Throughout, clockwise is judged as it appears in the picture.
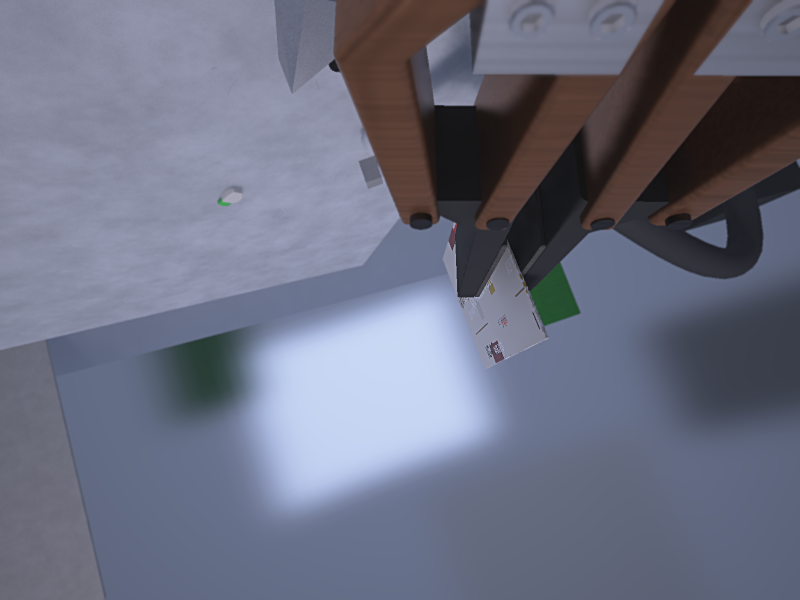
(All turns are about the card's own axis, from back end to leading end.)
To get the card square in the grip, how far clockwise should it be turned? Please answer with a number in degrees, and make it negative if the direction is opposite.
+19
